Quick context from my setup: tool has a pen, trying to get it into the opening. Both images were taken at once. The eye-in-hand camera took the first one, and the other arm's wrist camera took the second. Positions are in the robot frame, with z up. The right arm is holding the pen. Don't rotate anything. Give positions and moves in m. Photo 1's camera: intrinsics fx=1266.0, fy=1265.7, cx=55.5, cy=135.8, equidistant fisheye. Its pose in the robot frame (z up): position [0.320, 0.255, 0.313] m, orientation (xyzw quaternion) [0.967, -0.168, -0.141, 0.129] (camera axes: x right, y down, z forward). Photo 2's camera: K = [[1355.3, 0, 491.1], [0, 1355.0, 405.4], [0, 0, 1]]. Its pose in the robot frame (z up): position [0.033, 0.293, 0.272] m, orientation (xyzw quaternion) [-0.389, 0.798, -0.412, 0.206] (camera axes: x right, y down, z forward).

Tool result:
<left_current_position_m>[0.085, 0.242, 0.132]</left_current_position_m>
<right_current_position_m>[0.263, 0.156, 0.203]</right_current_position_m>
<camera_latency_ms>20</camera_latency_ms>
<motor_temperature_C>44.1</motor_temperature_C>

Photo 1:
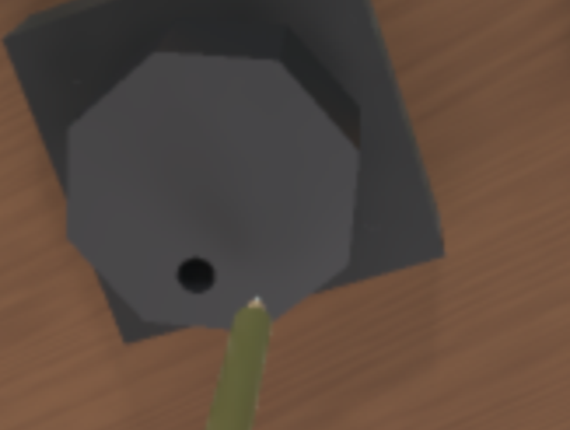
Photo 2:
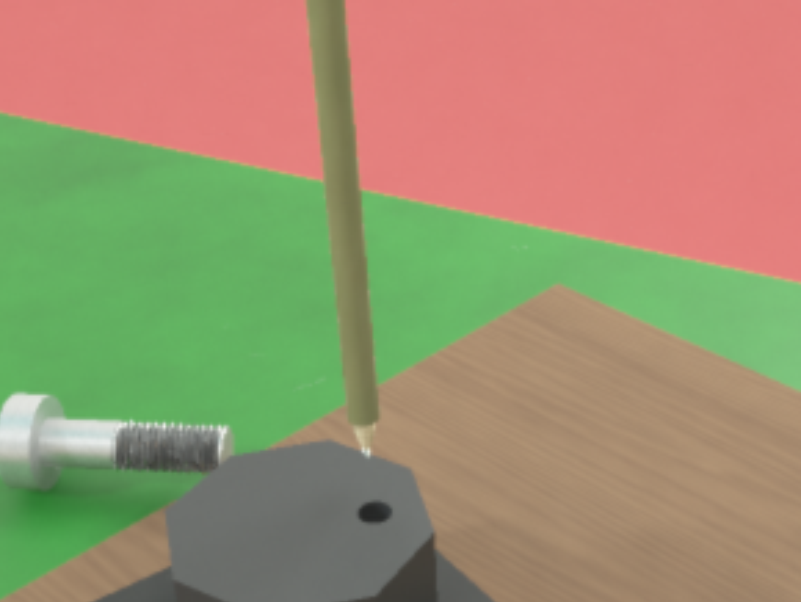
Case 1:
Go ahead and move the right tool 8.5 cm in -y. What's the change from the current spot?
[0.000, -0.085, 0.000]
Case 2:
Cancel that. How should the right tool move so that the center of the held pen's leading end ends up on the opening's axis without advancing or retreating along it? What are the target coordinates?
[0.250, 0.163, 0.203]
